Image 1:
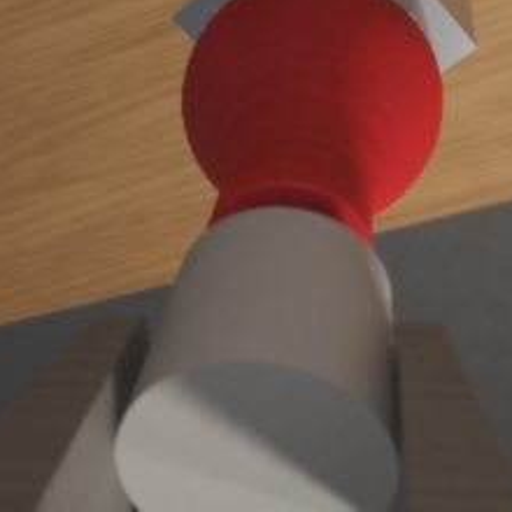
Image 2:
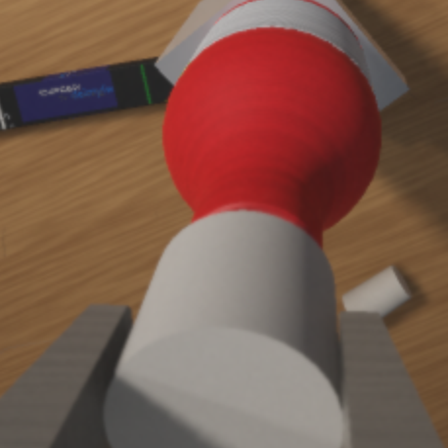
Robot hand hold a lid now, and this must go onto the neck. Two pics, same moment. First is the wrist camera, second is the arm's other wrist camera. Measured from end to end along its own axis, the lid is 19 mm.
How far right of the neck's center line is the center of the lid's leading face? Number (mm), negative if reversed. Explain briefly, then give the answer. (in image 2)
Leading end at (245, 287), neck at (251, 266)
Gap along the axis ≈ 5.2 mm
Pushed straight on, it lands at (250, 261)
Its miss has a component of 2.5 px left
Scale that way ≈ 6.7 px/mm
Offset = 2.5 / 6.7 = 0.4 mm
Final answer: -0.4

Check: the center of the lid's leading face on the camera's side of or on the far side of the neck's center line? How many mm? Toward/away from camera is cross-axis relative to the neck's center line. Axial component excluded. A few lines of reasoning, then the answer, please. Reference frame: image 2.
Image 2: leading end at (245, 287), neck at (251, 266)
Image 1: leading end at (284, 294), neck at (287, 256)
Let g be the gap along the axis, d the offset away from image 2's camera, and s the offset to the right in image 2
s ≈ -0.4 mm
In image 2 it looks 2.8 mm out along the axis: 0.66 g + 0.75 d = 2.8
In image 1 it looks 4.1 mm out along the axis: 0.66 g - 0.75 d = 4.1
Solving: g = 5.2 mm, d = -0.9 mm
Final answer: Camera's side, 0.9 mm

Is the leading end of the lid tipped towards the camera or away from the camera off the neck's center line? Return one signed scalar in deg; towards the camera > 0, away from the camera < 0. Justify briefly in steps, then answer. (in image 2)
If it were straight, the lid would be seen about 43° from end-on
It's seen about 42° from end-on
Its tail end leans 43 - 42 = 1° towards the camera, so its leading end points away from the camera
Final answer: -1
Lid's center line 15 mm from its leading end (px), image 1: (263, 420)
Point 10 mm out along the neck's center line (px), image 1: (276, 322)
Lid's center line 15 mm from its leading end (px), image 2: (229, 387)
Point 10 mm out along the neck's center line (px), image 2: (243, 321)
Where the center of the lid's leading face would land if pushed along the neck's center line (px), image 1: (289, 262)
